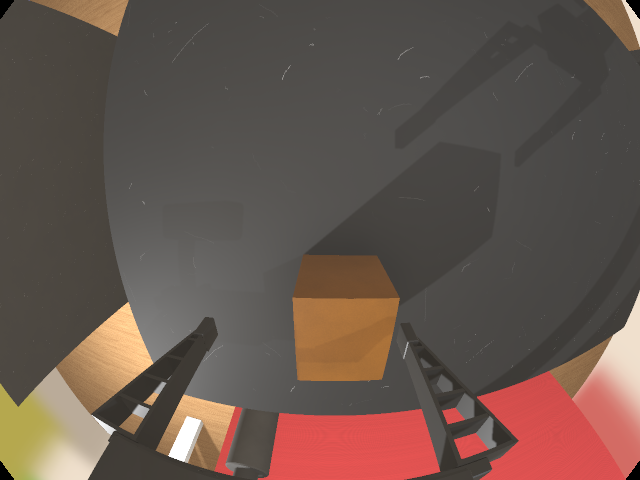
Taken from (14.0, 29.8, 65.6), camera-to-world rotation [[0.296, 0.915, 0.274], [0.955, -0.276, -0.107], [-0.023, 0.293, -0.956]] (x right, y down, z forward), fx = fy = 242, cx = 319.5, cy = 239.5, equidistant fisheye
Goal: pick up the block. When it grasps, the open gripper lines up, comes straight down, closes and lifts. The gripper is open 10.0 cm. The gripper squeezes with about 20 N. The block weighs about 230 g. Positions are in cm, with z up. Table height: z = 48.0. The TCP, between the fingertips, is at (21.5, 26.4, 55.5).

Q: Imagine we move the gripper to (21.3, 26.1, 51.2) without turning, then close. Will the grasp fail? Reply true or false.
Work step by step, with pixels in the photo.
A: Open fingertips: (235, 287) and (377, 290)
Their height above the table: 3.2 cm
Way in: a finger hits the block at (388, 326).
Answer: true

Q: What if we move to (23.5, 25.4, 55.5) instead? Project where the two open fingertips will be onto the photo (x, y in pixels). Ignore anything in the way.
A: (219, 353) and (386, 359)

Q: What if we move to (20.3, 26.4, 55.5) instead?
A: (206, 309) and (394, 315)

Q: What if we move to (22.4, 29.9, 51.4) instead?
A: (289, 291) and (431, 290)

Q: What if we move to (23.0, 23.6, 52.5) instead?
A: (211, 323) and (350, 331)
